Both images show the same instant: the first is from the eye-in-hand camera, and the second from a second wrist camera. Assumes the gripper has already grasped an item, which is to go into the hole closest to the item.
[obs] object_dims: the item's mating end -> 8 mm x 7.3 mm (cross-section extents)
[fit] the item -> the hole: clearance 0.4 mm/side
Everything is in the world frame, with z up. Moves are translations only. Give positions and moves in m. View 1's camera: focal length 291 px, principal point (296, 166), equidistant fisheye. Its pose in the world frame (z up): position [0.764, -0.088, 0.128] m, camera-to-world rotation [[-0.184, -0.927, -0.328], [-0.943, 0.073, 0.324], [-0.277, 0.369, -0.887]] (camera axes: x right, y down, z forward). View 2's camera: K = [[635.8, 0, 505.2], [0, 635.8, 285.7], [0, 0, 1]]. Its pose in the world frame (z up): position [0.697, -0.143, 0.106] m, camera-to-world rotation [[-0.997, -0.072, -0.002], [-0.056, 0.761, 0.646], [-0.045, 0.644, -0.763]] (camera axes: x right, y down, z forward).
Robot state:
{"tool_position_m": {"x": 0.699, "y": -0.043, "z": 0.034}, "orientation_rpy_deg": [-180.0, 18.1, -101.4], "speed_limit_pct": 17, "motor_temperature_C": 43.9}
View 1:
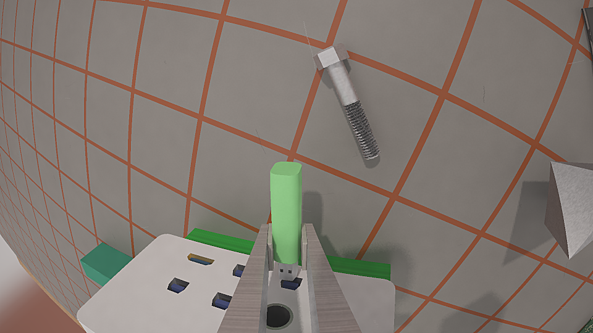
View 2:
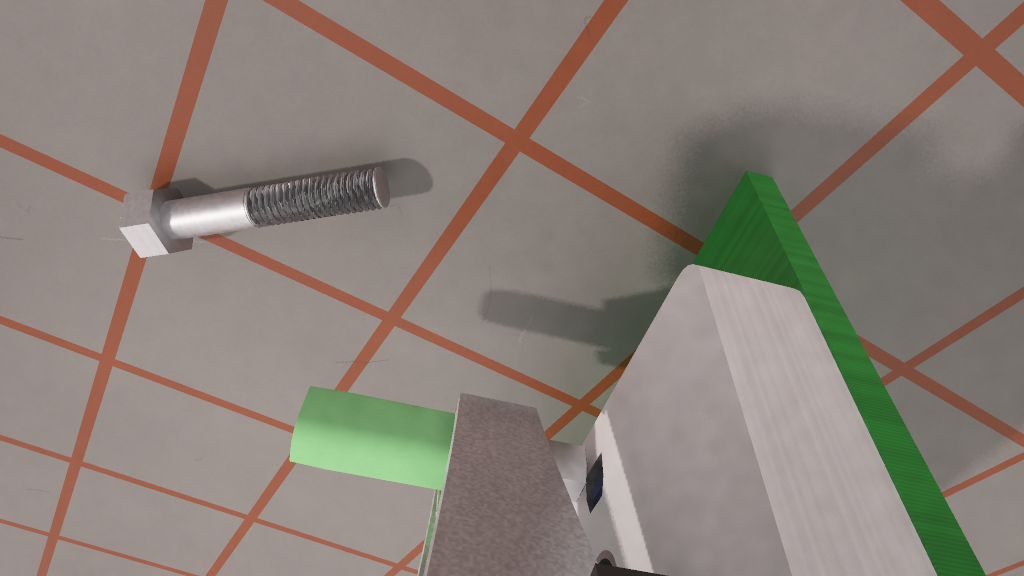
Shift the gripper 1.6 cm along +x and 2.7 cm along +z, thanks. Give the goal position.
{"x": 0.715, "y": -0.043, "z": 0.061}

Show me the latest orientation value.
[-180.0, 18.1, -101.4]
